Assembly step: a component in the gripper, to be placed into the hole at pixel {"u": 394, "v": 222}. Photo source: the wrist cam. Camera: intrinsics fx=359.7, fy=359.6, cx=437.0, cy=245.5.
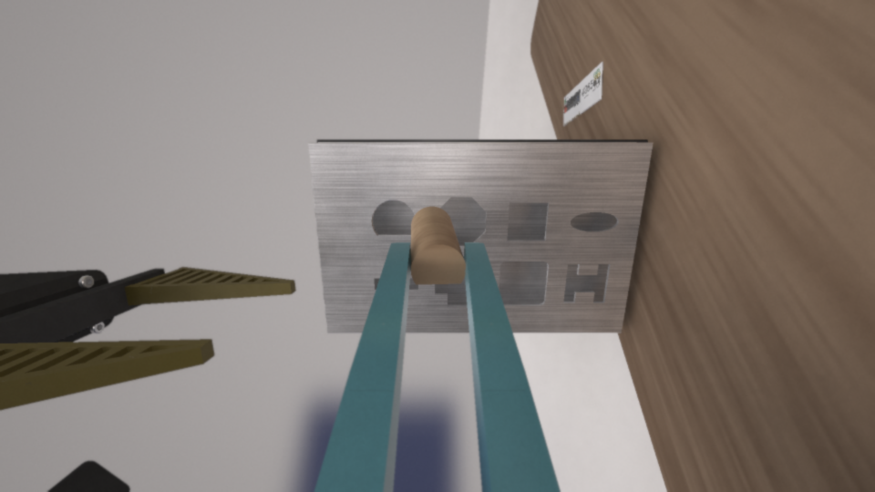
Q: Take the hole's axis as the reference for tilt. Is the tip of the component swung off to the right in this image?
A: No.
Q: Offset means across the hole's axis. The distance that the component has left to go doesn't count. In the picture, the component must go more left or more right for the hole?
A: More left
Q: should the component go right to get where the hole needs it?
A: no
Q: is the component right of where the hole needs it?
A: yes
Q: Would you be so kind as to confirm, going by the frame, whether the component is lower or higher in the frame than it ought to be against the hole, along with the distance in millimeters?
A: Higher, 1.0 mm
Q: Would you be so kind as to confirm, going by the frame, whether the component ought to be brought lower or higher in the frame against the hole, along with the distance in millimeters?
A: Lower, 1.0 mm
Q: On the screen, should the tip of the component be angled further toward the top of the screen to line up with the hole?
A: No
